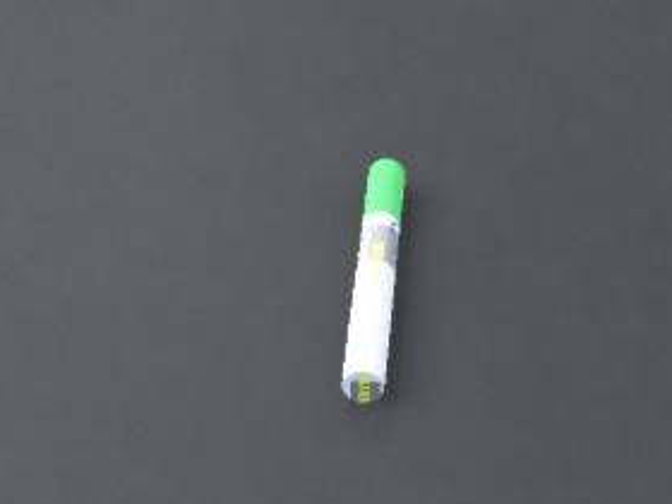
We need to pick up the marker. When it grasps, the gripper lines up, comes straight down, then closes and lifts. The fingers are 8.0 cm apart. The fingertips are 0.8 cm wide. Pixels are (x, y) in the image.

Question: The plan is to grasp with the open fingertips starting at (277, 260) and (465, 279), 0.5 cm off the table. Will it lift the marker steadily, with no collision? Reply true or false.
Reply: true
